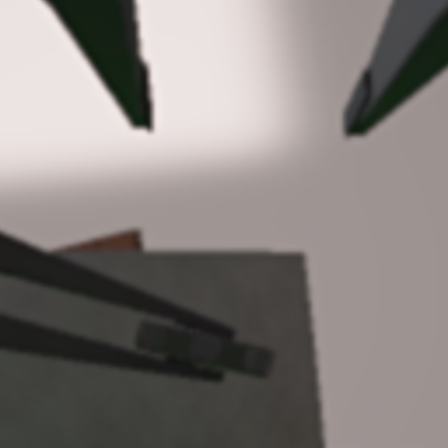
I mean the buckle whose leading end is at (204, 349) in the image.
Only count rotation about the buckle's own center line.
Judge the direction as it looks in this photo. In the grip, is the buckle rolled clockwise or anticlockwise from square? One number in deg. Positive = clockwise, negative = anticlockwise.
-2

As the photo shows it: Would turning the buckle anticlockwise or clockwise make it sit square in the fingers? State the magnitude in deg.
Clockwise, 2 degrees

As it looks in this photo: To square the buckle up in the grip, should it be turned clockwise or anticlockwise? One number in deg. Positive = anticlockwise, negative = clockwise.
-2
